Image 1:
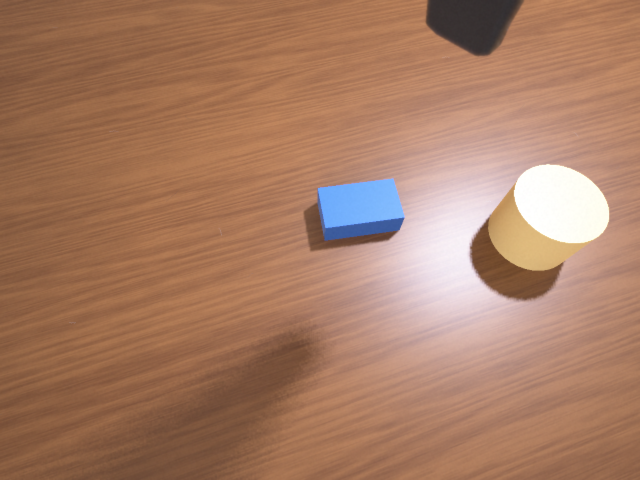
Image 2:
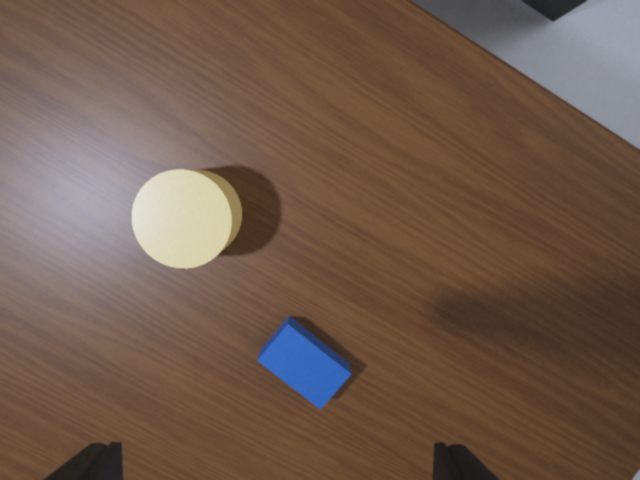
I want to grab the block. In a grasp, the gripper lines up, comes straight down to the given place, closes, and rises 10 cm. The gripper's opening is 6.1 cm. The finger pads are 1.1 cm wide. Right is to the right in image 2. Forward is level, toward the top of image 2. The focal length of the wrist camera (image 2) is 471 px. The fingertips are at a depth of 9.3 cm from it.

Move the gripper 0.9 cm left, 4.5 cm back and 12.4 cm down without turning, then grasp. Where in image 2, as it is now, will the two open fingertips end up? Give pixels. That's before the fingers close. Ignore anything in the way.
(212, 391) and (342, 392)

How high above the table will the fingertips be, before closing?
0.5 cm

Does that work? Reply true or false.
false
